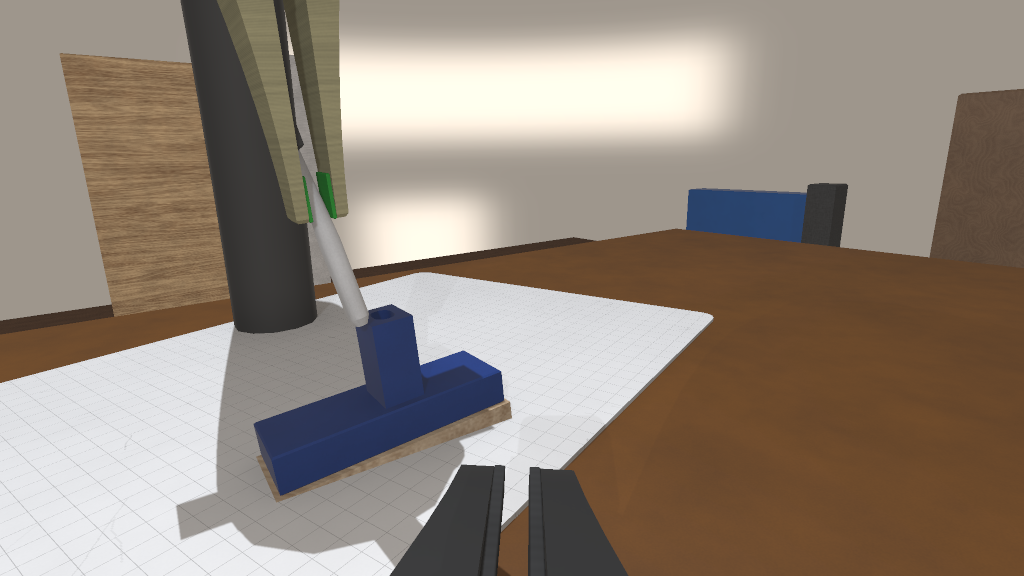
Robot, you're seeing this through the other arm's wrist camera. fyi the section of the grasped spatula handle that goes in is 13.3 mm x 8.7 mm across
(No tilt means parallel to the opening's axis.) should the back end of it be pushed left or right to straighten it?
right

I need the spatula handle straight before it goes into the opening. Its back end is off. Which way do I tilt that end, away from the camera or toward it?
Toward the camera.

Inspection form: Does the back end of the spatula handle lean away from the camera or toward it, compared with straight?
The back end leans 5° away from the camera.

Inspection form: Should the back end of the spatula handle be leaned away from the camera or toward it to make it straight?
The back end should be leaned 5° toward the camera.

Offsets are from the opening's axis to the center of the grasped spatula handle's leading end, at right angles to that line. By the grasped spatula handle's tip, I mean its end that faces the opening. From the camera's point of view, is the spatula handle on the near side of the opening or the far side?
The near side.

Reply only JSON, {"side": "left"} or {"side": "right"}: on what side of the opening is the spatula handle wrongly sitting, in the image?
{"side": "left"}
